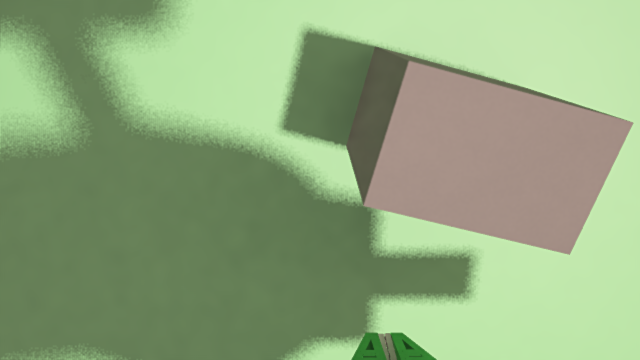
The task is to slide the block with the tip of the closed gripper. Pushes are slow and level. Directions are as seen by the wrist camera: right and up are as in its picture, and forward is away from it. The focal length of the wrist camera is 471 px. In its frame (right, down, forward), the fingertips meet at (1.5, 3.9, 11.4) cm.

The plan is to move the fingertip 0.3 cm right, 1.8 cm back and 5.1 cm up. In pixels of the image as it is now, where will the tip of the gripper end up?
(407, 119)

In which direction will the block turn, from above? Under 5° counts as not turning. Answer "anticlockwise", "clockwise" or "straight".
clockwise

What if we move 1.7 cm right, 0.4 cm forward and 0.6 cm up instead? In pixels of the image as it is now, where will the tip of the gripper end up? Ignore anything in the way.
(447, 313)
